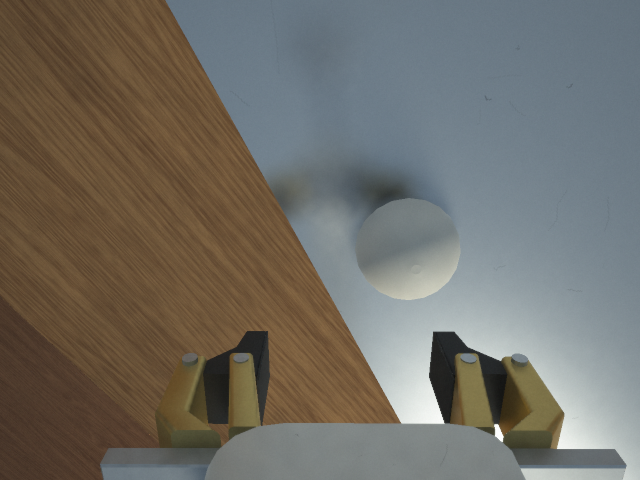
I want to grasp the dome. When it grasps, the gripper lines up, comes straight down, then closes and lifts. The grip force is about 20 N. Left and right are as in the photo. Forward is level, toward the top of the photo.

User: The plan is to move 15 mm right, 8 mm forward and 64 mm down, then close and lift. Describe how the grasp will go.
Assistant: A finger hits the dome on the way in.

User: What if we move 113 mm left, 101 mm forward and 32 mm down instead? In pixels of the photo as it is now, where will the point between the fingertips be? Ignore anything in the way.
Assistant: [3, 33]

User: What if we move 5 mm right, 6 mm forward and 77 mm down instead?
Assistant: [351, 252]

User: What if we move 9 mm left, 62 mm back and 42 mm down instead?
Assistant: [323, 415]

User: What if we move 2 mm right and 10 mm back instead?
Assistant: [354, 377]

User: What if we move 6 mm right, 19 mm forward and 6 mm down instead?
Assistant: [369, 296]
